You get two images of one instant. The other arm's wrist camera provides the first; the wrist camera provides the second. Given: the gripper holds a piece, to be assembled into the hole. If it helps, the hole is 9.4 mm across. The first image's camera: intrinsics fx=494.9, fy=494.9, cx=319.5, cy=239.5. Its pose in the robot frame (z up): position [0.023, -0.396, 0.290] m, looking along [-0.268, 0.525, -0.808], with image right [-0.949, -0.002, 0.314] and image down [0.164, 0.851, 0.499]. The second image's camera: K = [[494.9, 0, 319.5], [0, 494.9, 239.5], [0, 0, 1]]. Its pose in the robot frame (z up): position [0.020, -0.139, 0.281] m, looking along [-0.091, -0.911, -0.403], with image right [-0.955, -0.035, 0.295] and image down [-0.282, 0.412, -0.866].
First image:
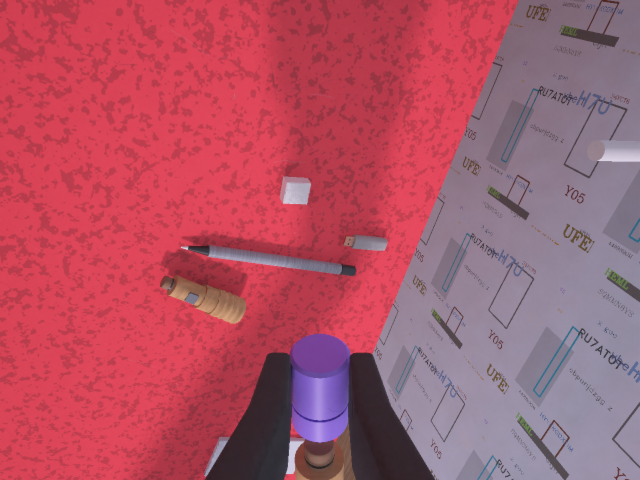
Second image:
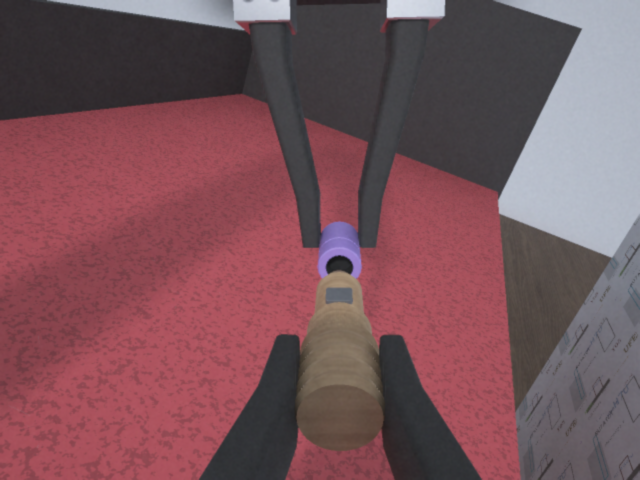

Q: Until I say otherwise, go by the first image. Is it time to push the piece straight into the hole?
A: Yes. It's lined up and straight, so slide it straight in.
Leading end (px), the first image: (319, 442)
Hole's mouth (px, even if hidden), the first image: (320, 418)
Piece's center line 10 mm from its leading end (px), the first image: (319, 465)
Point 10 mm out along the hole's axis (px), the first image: (320, 443)
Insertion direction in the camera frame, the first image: [0.00, -0.85, -0.52]
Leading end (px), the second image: (338, 281)
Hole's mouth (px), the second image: (339, 267)
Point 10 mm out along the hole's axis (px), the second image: (339, 281)
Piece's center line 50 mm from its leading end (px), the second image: (339, 387)
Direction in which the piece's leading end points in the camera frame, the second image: [0.03, -0.40, 0.91]
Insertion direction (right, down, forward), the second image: [0.03, -0.41, 0.91]
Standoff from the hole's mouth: 9.8 mm
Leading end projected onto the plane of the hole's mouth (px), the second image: (338, 267)
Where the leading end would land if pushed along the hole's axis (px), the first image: (319, 419)
